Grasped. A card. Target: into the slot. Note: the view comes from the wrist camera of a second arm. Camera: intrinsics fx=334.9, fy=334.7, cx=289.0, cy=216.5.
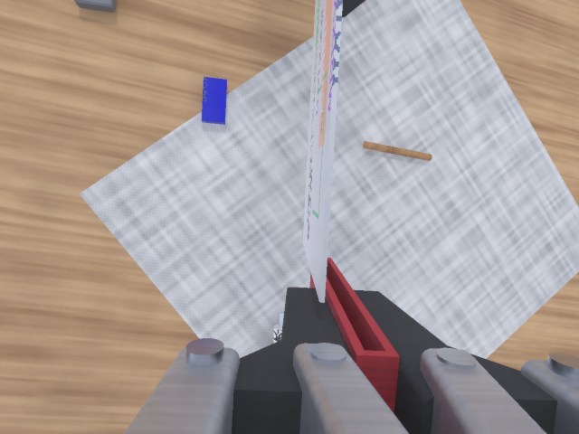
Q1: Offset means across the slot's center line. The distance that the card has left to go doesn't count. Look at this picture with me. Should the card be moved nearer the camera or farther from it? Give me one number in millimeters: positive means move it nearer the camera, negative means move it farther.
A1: +8.0 mm

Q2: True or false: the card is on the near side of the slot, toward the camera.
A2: False

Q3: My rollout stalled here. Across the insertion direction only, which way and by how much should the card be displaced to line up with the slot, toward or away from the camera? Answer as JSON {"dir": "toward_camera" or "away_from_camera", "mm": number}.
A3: {"dir": "toward_camera", "mm": 8.0}

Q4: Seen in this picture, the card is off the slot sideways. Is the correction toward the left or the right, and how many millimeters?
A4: Toward the right, 7.2 mm

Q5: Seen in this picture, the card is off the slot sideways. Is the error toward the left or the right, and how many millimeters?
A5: Toward the left, 7.2 mm

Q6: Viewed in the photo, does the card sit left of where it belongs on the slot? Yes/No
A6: Yes
